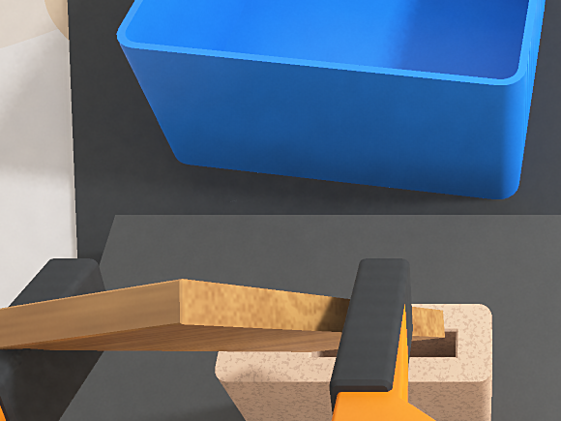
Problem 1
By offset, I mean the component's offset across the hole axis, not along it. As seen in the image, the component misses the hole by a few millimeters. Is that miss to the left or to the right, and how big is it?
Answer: To the left, 1 mm
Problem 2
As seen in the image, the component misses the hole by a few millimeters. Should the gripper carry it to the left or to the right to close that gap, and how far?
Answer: To the right, 1 mm
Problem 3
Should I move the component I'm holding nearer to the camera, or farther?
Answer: I should move it farther.
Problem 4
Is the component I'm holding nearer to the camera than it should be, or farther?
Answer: It's nearer than it should be.
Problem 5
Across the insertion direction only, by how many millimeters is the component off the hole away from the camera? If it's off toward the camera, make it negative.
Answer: -5 mm
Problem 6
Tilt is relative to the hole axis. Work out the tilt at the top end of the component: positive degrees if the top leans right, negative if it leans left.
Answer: -29°
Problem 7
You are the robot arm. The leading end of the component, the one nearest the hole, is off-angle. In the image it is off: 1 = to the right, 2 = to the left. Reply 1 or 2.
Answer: 1
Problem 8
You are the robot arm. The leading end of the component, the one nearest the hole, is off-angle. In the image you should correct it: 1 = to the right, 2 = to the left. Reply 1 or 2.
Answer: 2
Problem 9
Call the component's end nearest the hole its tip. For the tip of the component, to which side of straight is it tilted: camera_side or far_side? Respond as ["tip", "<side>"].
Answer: ["tip", "far_side"]
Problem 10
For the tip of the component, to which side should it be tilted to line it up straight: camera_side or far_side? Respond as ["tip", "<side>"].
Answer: ["tip", "camera_side"]
